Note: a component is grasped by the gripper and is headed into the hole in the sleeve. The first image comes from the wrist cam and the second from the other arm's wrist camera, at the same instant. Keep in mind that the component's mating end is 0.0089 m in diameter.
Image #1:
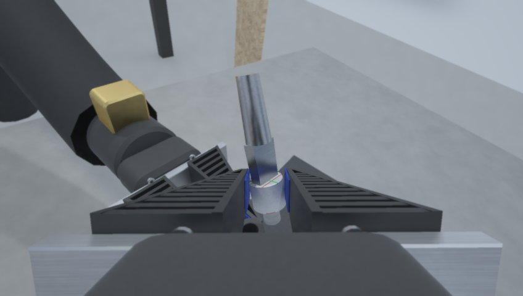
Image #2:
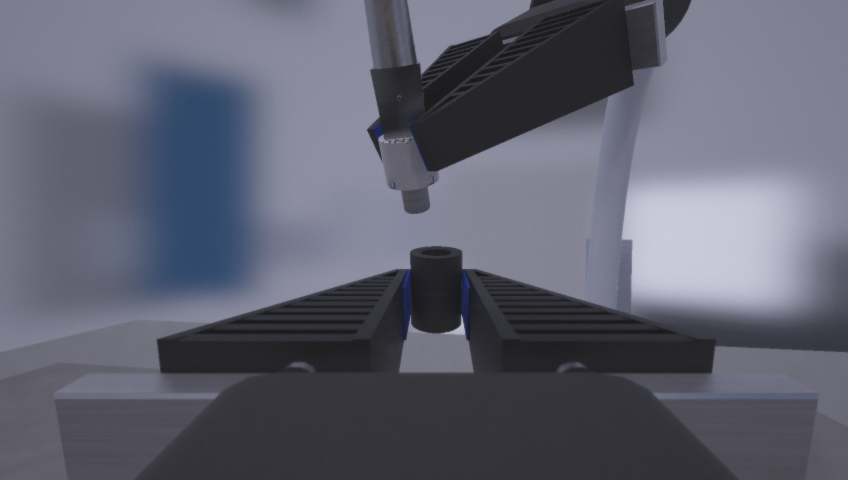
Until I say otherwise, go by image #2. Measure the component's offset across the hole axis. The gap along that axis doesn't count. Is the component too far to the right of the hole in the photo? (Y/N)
N
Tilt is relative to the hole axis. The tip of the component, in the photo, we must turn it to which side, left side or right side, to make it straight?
left
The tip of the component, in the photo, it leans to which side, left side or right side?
right
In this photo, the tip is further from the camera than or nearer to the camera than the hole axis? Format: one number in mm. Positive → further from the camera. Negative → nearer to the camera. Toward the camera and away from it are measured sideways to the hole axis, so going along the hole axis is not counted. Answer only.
+11.5
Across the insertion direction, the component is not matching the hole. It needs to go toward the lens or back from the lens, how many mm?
Toward the lens, 11.5 mm.
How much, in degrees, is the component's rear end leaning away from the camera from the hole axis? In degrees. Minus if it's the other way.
-17
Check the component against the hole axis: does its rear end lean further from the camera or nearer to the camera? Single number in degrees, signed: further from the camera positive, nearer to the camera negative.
-17
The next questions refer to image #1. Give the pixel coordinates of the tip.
[272, 219]
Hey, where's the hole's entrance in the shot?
[250, 229]
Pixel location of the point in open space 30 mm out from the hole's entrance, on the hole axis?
[247, 193]
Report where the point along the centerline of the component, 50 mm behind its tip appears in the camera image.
[257, 130]
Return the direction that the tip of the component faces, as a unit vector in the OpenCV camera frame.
[0.15, 0.93, 0.35]
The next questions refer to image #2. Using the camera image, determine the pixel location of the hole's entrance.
[436, 251]
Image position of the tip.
[417, 208]
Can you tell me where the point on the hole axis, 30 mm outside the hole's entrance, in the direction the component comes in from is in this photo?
[436, 154]
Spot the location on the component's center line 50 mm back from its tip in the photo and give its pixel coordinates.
[392, 44]
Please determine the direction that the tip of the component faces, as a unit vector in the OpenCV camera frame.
[0.12, 0.87, 0.49]
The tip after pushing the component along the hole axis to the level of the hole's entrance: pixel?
[417, 244]
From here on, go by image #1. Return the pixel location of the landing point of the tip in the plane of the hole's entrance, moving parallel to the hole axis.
[272, 233]
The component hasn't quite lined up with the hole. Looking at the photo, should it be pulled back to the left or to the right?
It should be pulled back to the left.
